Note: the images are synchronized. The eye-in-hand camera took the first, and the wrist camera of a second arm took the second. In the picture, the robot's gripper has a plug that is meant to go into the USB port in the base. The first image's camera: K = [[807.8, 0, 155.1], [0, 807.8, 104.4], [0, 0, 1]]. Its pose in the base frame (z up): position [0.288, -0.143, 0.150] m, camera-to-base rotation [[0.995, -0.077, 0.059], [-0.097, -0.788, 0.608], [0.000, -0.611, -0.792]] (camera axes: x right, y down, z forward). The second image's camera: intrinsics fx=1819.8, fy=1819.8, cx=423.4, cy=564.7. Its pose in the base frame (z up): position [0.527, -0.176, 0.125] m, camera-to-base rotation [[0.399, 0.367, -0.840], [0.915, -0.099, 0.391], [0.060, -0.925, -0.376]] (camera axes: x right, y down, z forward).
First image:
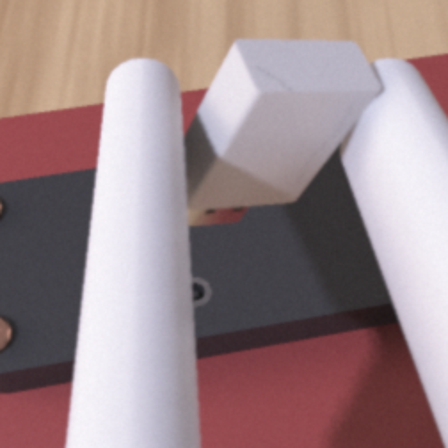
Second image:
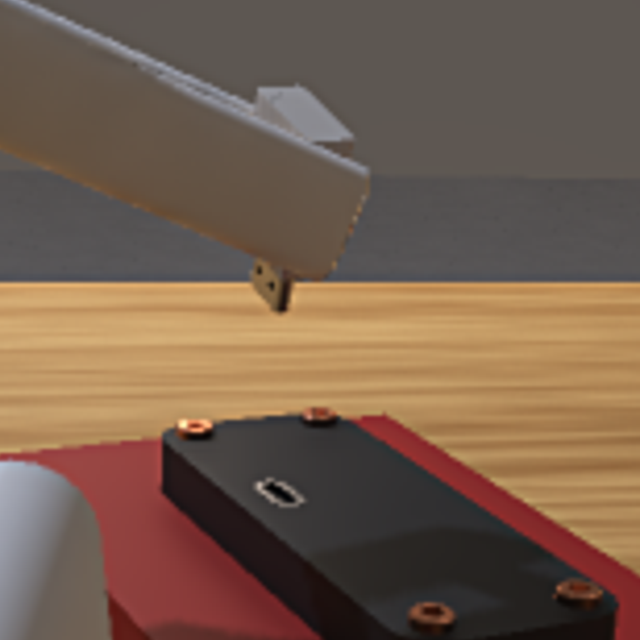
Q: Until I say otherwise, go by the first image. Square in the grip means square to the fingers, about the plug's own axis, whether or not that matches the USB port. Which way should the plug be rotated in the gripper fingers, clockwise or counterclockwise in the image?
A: Clockwise
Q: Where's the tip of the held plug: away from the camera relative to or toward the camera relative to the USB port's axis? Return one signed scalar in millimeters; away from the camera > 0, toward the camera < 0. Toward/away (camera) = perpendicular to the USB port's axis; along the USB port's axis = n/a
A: -2.8
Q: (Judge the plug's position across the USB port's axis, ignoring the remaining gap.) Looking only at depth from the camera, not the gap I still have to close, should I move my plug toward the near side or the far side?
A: Toward the far side.
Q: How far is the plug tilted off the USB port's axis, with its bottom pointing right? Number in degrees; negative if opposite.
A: -17
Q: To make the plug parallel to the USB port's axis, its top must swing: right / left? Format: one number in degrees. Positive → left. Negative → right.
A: 17
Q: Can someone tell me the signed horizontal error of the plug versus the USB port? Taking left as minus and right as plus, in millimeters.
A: +3.7 mm
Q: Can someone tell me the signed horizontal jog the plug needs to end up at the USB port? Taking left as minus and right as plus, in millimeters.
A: -3.7 mm
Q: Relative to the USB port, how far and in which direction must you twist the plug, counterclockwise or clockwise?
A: Twist it 5° clockwise.
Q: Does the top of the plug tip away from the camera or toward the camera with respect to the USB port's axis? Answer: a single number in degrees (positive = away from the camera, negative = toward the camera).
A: 6
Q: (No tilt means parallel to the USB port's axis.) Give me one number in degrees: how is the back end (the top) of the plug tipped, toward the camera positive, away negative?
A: -6°
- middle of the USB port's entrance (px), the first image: (177, 295)
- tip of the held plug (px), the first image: (210, 216)
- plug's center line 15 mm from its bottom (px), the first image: (259, 141)
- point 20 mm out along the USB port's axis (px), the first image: (180, 231)
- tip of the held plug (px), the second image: (269, 298)
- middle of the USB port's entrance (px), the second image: (279, 493)
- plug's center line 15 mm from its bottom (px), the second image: (288, 199)
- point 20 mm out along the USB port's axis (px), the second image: (283, 358)
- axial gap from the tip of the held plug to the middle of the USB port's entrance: 29.5 mm
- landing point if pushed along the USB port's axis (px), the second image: (263, 502)
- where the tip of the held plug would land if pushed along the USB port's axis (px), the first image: (200, 314)
